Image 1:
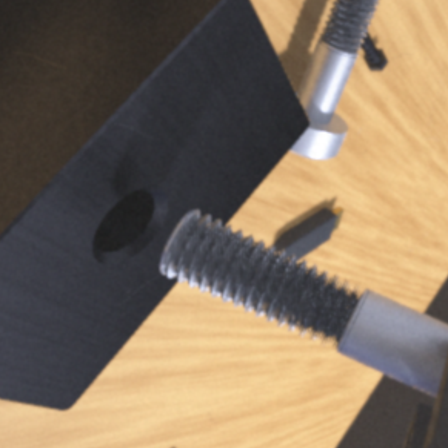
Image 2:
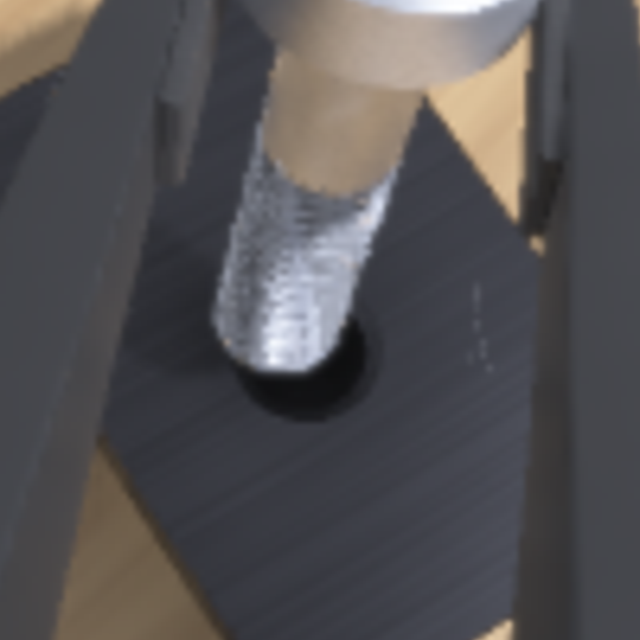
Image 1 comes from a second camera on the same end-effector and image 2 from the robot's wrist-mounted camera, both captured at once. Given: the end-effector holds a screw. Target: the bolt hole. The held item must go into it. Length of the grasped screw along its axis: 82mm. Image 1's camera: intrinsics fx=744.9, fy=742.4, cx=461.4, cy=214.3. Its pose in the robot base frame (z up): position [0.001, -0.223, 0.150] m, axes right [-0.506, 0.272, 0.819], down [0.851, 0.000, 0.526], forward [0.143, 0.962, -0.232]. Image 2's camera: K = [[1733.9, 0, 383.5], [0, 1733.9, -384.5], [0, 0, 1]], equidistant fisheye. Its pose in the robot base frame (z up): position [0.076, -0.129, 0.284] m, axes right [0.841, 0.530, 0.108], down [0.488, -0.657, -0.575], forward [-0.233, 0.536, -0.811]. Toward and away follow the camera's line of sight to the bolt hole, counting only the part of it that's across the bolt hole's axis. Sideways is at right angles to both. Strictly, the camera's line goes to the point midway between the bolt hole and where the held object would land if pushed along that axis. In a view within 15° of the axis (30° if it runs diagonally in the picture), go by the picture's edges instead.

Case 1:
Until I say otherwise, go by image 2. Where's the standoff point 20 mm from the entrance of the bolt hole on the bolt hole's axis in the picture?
[317, 317]

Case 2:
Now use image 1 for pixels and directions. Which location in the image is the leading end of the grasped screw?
[178, 240]

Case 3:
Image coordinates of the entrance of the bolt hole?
[131, 226]

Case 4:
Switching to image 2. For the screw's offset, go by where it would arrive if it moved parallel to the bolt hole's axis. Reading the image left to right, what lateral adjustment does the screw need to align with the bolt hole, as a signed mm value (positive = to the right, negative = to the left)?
+4.8 mm

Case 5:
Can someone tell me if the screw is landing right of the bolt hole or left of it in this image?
It's landing left of it.

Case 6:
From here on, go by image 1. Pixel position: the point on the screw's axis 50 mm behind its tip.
[388, 336]

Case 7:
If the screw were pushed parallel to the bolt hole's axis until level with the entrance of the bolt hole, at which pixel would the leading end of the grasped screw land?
[134, 209]

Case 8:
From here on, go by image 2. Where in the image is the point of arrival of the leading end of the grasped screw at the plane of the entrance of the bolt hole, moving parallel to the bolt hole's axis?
[270, 341]

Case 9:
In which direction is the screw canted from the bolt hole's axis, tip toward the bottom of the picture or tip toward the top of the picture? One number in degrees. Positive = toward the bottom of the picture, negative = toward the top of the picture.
18

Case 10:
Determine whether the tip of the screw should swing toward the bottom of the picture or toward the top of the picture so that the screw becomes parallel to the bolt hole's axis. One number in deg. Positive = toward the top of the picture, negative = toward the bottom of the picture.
18

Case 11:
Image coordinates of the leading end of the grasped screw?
[275, 321]

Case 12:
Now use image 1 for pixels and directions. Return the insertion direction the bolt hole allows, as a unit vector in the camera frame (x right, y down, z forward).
[-0.82, -0.53, 0.23]

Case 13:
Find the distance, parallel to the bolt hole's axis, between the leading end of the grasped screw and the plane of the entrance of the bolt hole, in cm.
1.31 cm

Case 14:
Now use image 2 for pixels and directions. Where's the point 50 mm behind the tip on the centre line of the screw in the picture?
[345, 88]

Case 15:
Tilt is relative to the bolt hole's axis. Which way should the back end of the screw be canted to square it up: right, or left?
It should be canted left.

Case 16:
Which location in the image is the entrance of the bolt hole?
[306, 348]

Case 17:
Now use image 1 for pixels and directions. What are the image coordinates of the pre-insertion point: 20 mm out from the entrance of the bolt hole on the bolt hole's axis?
[197, 274]

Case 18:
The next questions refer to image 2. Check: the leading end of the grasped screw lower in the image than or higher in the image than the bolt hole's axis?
higher

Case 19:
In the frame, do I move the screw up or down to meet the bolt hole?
down

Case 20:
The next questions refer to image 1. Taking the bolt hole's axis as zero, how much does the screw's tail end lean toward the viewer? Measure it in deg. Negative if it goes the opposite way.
-15

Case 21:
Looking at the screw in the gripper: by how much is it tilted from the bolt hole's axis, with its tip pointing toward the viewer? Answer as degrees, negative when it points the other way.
15

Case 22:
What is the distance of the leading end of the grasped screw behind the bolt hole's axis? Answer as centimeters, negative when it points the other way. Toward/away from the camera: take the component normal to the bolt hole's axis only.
-0.35
